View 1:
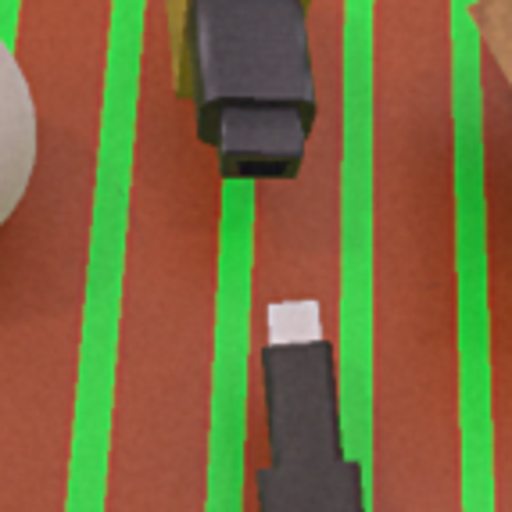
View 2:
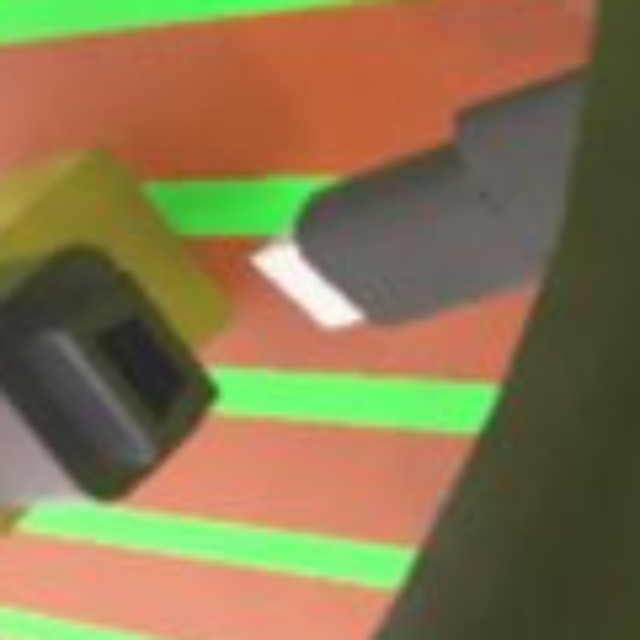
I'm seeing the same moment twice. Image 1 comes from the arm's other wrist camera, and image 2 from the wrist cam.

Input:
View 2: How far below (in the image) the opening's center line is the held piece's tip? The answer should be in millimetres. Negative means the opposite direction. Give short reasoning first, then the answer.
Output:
Tip at (299,277), opening at (143,364)
Gap along the axis ≈ 15.5 mm
Pushed straight in, it lands at (151,305)
Its miss has a component of 56.6 px up in the image
Scale that way ≈ 19.02 px/mm
Offset = 56.6 / 19.02 = 3.0 mm
Final answer: -3.0

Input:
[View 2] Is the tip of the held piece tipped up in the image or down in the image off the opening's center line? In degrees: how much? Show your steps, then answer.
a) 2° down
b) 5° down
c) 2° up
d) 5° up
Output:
Tip at (299,277)
10 mm back along its center line: (428,234)
If it were straight, that would be at (410,255)
The difference has a component of 18.2 px up in the image
At about 21.98 px/mm, that's 18.2 / 21.98 = 0.8 mm
Its rear end leans asin(0.8 / 10) = 5° that way, so its tip points down in the image
Final answer: b

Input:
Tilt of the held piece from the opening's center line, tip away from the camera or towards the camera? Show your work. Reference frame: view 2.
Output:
If it were straight, the held piece would be seen about 30° from end-on
It's seen about 37° from end-on
Its rear end leans 37 - 30 = 7° away from the camera, so its tip points towards the camera
Final answer: towards

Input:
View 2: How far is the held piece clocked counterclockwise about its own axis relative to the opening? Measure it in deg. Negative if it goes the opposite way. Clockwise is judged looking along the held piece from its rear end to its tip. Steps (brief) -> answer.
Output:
Across its tip, its midline runs from (261,242) to (336,310)
Matched to the opening, that would run from (267,234) to (331,318)
So it's rolled about 12° counterclockwise
Final answer: 12

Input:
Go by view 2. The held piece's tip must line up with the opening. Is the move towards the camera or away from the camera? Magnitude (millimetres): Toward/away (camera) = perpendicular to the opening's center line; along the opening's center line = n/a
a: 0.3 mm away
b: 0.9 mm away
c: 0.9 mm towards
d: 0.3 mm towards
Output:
c
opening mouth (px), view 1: (262,168)
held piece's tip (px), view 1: (292,305)
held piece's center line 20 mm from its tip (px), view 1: (309,486)
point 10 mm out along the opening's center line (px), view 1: (271,249)
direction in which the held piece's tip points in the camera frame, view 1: [-0.10, -0.99, 0.13]
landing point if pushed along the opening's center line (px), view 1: (277,179)
